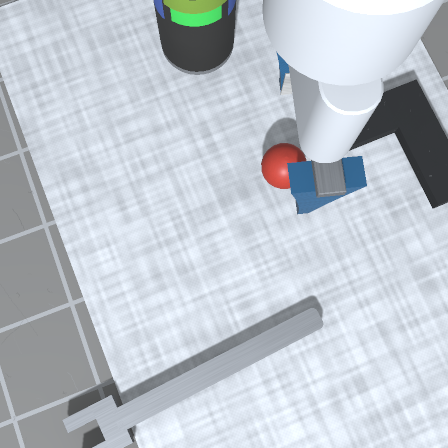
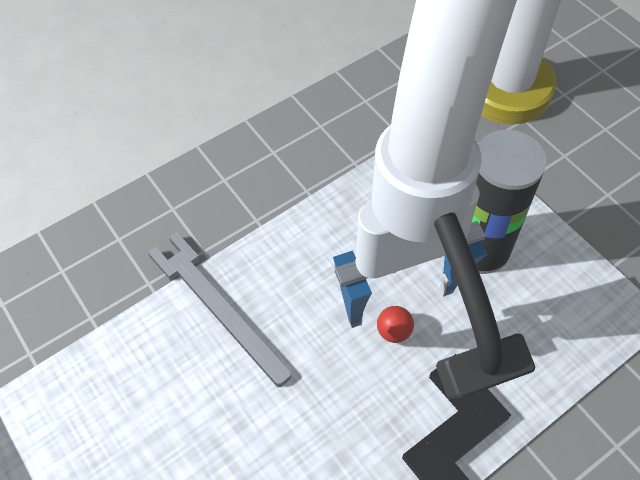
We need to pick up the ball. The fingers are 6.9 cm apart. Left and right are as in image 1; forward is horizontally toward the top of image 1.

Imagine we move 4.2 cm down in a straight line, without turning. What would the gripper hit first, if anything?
Nothing
